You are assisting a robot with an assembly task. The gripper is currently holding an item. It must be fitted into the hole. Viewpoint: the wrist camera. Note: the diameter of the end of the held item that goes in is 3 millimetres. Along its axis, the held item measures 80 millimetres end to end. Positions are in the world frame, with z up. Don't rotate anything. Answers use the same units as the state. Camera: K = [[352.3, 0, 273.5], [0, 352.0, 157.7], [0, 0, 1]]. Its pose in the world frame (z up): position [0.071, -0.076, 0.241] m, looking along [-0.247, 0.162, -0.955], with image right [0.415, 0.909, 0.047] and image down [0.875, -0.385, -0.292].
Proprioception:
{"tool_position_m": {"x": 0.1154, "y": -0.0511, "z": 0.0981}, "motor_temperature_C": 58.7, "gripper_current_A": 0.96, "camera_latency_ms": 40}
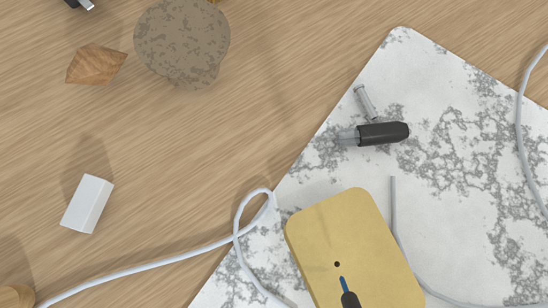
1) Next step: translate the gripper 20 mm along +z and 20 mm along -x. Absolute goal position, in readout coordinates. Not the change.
{"x": 0.0954, "y": -0.0511, "z": 0.1181}
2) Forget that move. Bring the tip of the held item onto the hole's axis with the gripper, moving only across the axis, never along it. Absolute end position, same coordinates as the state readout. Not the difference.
{"x": 0.1096, "y": -0.0484, "z": 0.0981}
